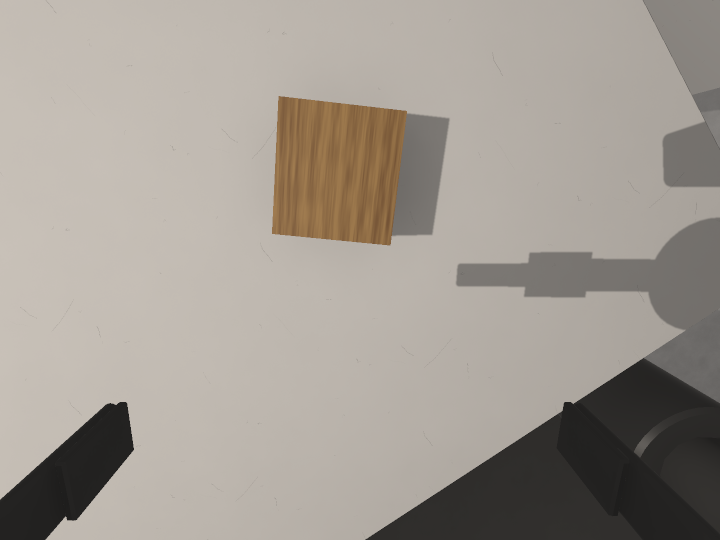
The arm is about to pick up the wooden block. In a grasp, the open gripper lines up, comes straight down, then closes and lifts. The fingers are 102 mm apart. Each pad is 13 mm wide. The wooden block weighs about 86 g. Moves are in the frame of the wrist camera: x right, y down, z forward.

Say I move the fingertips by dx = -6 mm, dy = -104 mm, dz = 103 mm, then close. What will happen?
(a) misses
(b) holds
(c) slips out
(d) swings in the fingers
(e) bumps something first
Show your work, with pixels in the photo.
Open fingertips: (244, 139) and (439, 143)
Their height above the table: 21 mm
Way in: clear.
The fingers overlap it by 15 mm from their tips.
Width at the pads: 62 mm
Once gripped, the pads press on it about 5° from head-on.
Weight: about 86 g
Center of mass: (338, 175), 17 mm horizontally from the middle of where it's gripped
The pads can hold that.
Answer: b
